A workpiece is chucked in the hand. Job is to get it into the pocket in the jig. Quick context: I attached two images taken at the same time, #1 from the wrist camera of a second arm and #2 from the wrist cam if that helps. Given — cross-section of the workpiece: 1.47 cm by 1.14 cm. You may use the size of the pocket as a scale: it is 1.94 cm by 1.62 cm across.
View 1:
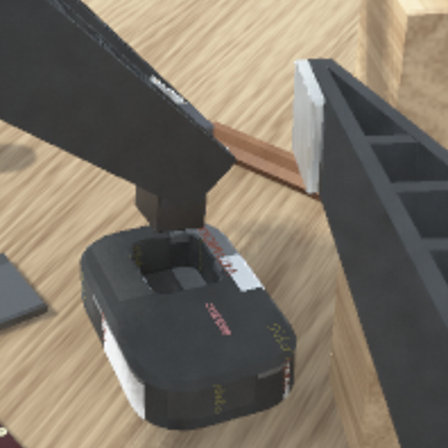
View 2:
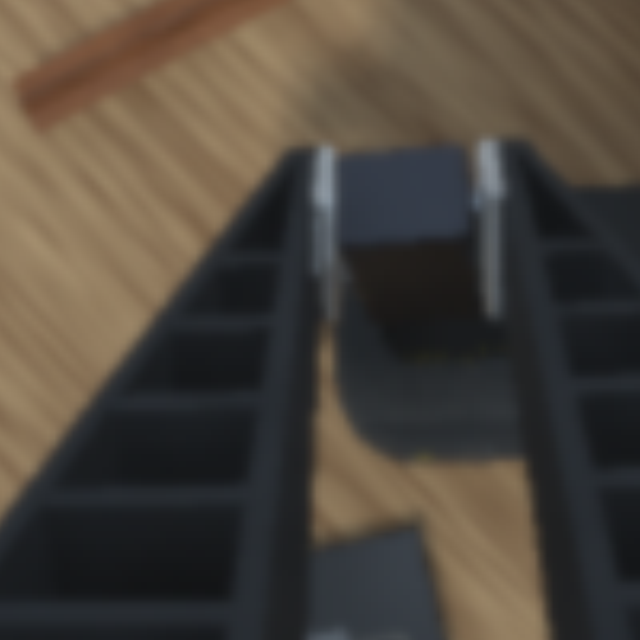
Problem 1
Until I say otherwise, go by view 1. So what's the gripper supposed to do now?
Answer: Swing the workpiece's top 5° to the left and 9° toward the viewer, pivoting on its bottom. Shift the workpiece 4.0 mm toward the viewer. Then slide it straight in.
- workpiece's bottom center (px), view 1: (168, 216)
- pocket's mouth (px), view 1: (175, 261)
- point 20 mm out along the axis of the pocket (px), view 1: (174, 184)
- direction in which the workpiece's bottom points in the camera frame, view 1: [-0.07, 0.92, 0.38]
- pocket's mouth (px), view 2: (459, 297)
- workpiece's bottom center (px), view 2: (426, 279)
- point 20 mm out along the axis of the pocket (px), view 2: (463, 254)
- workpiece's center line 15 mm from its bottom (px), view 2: (411, 227)
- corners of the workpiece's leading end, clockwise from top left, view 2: (366, 241), (484, 231), (489, 318), (368, 327)
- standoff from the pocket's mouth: 9.2 mm
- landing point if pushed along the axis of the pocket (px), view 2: (426, 298)
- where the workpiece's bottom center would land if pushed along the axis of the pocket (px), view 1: (169, 250)
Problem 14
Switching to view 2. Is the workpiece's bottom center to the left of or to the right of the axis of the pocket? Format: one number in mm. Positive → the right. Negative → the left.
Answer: -4.2
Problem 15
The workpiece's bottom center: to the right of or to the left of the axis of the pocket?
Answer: left
